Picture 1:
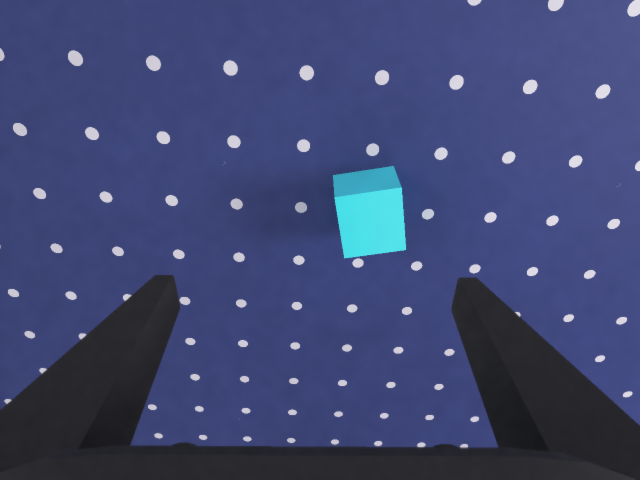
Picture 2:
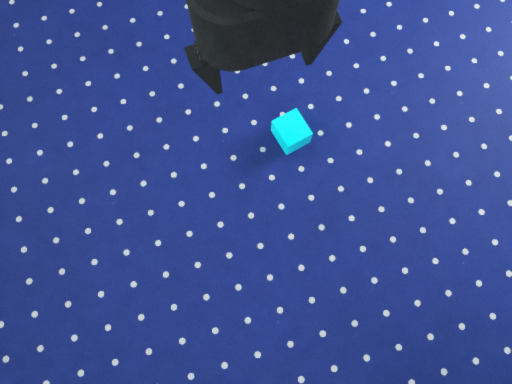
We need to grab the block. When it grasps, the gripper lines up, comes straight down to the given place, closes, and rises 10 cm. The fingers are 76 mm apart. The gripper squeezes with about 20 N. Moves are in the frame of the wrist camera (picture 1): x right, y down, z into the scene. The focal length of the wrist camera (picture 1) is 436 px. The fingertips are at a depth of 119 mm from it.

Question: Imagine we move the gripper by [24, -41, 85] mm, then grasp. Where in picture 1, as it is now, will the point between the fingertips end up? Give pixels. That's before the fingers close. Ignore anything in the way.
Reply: [368, 182]

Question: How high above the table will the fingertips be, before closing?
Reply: 11 mm

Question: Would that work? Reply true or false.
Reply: true
